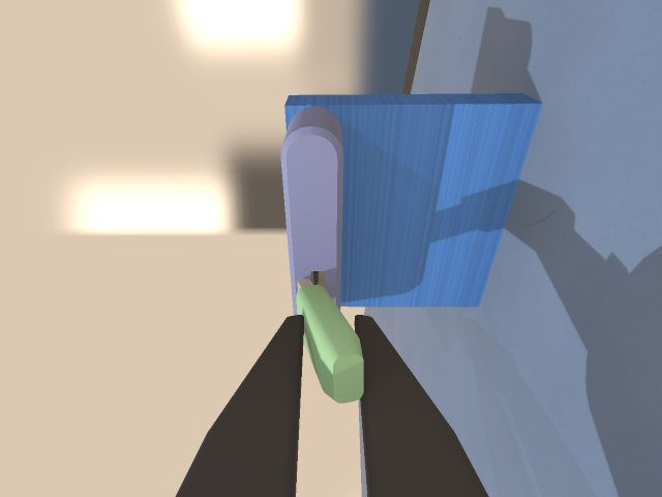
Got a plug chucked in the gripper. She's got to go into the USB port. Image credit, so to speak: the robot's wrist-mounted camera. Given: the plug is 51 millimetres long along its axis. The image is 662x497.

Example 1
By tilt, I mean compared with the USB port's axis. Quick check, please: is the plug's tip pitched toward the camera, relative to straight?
No

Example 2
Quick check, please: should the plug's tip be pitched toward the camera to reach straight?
Yes

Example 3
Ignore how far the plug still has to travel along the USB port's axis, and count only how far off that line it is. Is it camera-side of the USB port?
No.

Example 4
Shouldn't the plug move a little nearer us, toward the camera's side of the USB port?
Yes

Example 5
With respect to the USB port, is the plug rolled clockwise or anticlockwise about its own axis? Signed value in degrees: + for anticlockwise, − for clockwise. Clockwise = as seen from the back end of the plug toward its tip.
-1

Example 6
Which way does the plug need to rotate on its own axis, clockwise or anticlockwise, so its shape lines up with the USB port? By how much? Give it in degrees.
1° anticlockwise

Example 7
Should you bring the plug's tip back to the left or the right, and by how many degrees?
The right, 14°

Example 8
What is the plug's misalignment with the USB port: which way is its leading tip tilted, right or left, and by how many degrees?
Left, 14 degrees
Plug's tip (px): (304, 295)
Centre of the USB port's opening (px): (318, 285)
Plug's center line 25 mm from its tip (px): (321, 327)
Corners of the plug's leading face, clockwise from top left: (297, 280), (309, 278), (311, 309), (298, 311)
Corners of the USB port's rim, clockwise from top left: (310, 271), (324, 271), (325, 298), (311, 298)
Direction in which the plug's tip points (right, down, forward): [-0.25, -0.27, 0.93]
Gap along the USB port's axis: 0.0024 m
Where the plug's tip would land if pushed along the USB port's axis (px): (304, 290)
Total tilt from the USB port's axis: 24°
